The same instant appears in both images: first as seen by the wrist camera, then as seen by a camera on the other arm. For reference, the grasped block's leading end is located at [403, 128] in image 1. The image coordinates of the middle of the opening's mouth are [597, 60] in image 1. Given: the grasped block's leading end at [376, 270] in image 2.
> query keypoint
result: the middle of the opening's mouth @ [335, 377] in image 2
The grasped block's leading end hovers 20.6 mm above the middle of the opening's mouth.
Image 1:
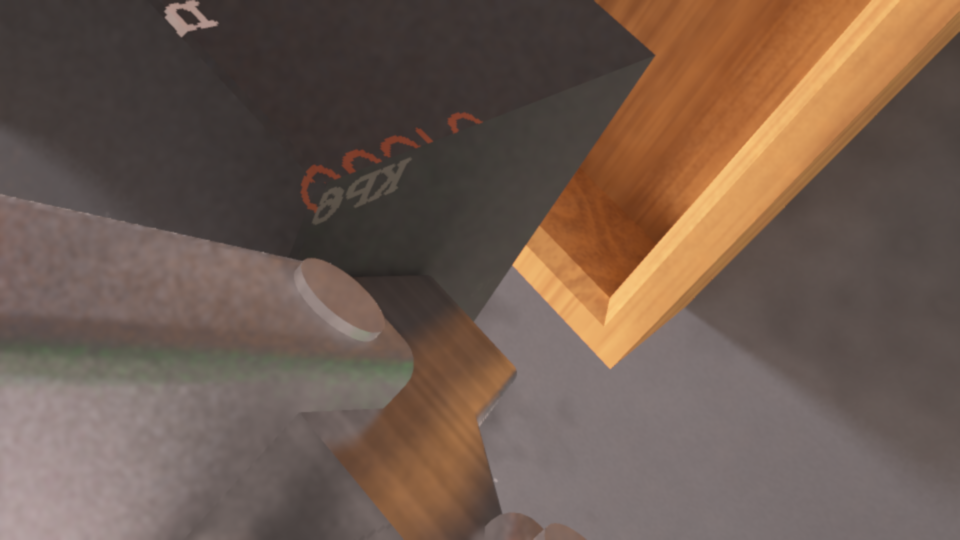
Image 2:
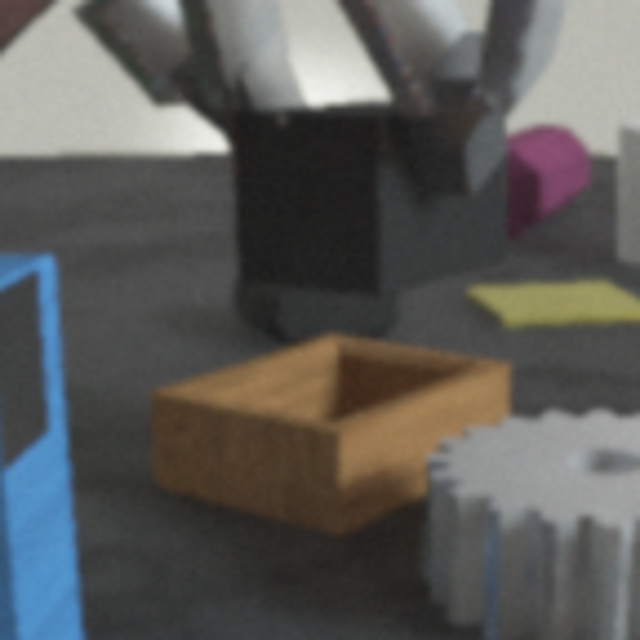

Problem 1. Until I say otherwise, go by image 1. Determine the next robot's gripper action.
Shift the grasped block 9 mm toward the viewer. Then guide it straight in.
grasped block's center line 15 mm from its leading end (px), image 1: [277, 173]
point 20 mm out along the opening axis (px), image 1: [474, 103]
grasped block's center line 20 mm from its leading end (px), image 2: [374, 167]
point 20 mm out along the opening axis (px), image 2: [333, 276]
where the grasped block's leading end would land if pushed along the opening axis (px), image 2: [378, 372]
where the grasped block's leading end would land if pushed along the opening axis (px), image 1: [533, 83]
